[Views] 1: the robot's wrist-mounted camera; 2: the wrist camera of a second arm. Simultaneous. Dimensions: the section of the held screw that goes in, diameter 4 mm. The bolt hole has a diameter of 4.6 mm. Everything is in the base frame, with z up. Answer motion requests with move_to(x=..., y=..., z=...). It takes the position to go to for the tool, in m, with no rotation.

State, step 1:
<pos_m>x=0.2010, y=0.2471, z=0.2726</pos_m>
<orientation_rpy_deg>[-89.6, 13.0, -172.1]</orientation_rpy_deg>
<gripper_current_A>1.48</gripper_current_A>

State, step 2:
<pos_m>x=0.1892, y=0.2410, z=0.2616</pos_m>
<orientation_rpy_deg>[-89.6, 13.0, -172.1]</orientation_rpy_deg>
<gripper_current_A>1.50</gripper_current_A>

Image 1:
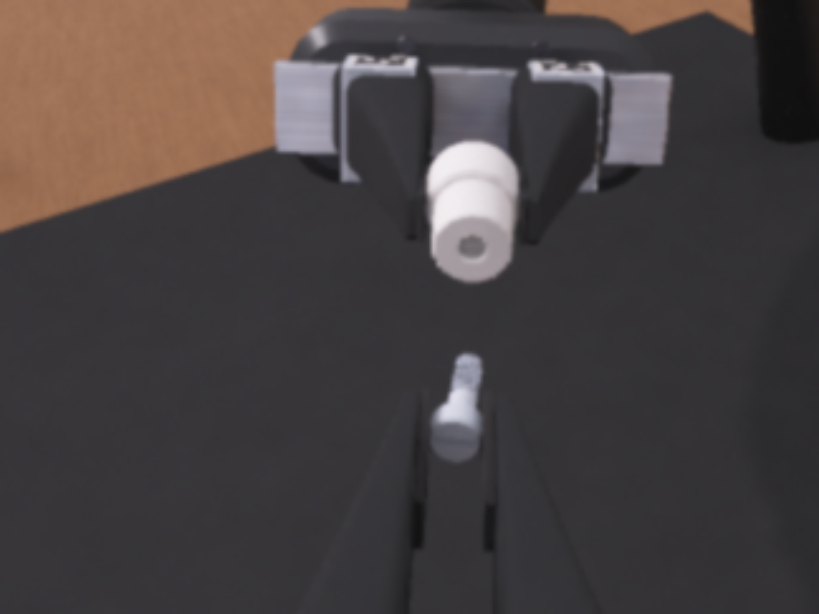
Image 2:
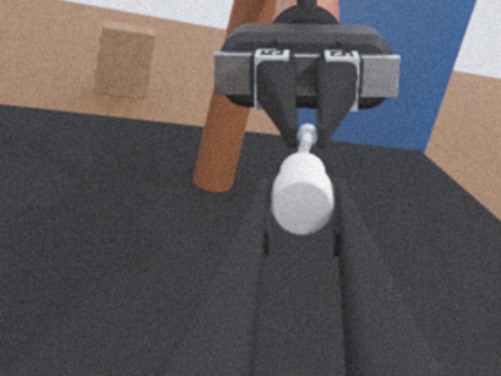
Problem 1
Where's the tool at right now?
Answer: x=0.1892, y=0.2410, z=0.2616

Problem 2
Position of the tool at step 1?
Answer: x=0.2010, y=0.2471, z=0.2726
